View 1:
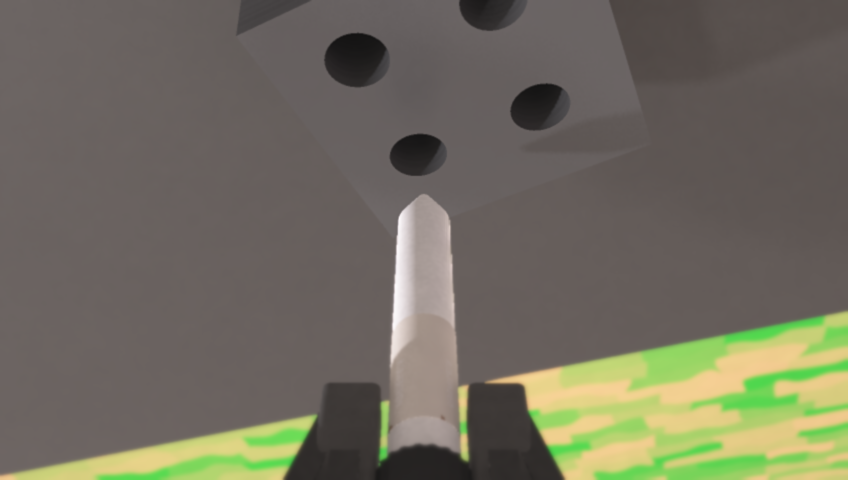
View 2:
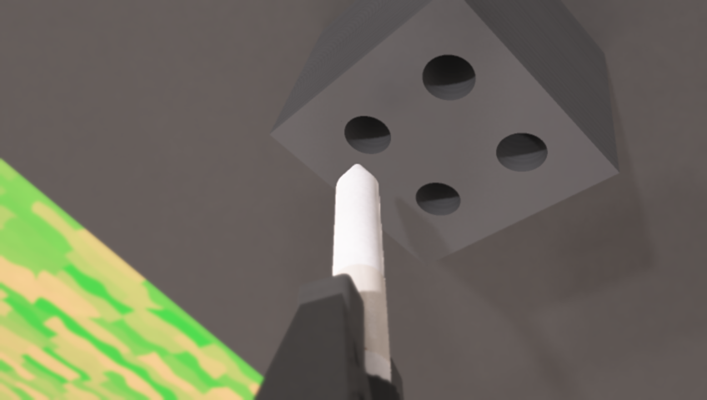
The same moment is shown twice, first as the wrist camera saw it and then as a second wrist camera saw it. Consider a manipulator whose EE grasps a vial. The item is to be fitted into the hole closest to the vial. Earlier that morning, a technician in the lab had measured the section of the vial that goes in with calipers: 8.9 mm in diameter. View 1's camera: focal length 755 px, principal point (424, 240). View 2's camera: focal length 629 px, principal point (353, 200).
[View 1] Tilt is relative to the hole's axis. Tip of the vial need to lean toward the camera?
Yes
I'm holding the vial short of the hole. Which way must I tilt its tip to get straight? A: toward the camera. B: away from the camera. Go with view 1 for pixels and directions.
A
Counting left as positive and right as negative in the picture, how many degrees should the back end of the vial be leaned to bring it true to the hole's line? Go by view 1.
-3°
